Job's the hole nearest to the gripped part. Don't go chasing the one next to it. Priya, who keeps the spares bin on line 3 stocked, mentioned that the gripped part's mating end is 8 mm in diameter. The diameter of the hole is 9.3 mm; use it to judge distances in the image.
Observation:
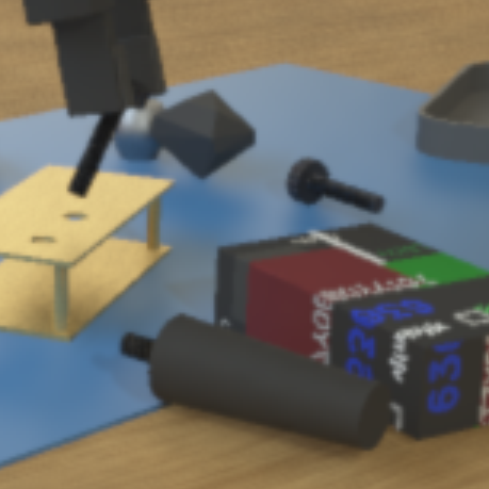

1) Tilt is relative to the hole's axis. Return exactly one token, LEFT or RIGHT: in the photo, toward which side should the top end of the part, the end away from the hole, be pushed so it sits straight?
LEFT
